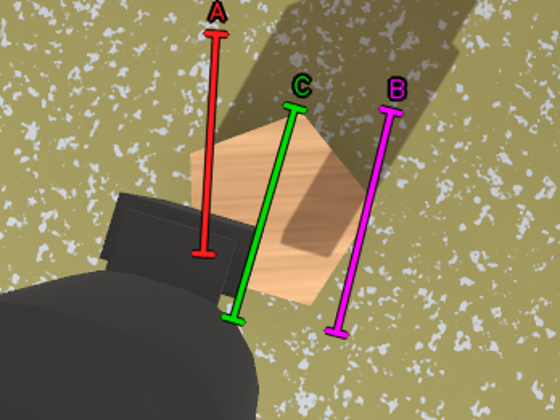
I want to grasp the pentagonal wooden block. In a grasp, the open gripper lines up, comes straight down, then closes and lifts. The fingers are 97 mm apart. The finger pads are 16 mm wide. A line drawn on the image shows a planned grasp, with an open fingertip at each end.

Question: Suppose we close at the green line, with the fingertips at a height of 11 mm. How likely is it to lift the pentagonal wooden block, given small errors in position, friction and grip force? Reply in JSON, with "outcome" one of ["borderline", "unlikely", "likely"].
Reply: {"outcome": "likely"}
